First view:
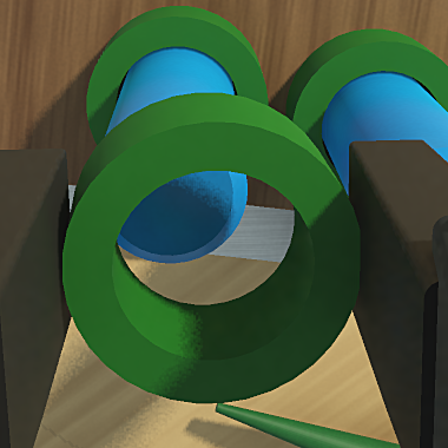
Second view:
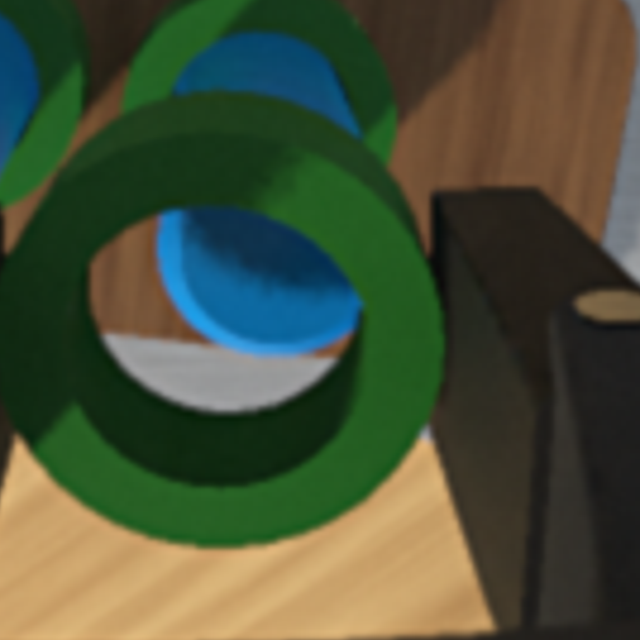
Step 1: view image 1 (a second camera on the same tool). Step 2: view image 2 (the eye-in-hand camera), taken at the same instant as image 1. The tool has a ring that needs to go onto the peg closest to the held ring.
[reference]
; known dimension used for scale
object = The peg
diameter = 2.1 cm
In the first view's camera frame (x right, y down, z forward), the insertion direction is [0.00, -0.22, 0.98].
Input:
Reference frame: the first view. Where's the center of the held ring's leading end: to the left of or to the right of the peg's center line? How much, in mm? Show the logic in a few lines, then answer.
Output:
Leading end at (205, 221), peg at (168, 195)
Gap along the axis ≈ 8.8 mm
Pushed straight on, it lands at (204, 197)
Its miss has a component of 36.1 px to the right
Scale that way ≈ 7.59 px/mm
Offset = 36.1 / 7.59 = 4.8 mm
Answer: 4.8 mm right
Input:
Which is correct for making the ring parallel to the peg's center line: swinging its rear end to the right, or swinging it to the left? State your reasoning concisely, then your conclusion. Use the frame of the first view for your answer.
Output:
Leading end at (205, 221)
10 mm back along its center line: (211, 253)
If it were straight, that would be at (205, 254)
The difference has a component of 5.7 px to the right
At about 8.88 px/mm, that's 5.7 / 8.88 = 0.6 mm
Its rear end leans asin(0.6 / 10) = 3° that way, so its leading end points to the left
Answer: left
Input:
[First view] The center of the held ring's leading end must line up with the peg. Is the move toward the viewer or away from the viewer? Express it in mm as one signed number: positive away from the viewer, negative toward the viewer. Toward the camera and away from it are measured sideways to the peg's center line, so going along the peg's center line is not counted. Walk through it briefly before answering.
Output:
The first view: leading end at (205, 221), peg at (168, 195)
The second view: leading end at (224, 286), peg at (278, 254)
Let g be the gap along the axis, d the offset away from the first view's camera, and s the offset to the right in the first view
s ≈ 4.8 mm
In the first view it looks 2.8 mm out along the axis: 0.34 g + 0.94 d - 0.05 s = 2.8
In the second view it looks 1.9 mm out along the axis: 0.33 g - 0.93 d - 0.18 s = 1.9
Solving: g = 8.7 mm, d = 0.1 mm
Answer: -0.1
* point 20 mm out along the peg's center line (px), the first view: (163, 256)
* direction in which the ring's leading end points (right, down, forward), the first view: [-0.06, -0.22, 0.97]
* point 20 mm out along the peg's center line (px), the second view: (291, 342)
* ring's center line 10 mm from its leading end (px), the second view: (217, 333)
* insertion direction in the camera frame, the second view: [0.00, -0.22, 0.98]
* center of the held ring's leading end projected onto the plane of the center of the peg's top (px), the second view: (223, 251)
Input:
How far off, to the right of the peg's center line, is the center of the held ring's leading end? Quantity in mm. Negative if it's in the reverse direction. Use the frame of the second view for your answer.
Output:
-4.7
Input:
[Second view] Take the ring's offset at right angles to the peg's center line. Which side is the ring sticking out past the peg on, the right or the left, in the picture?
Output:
left
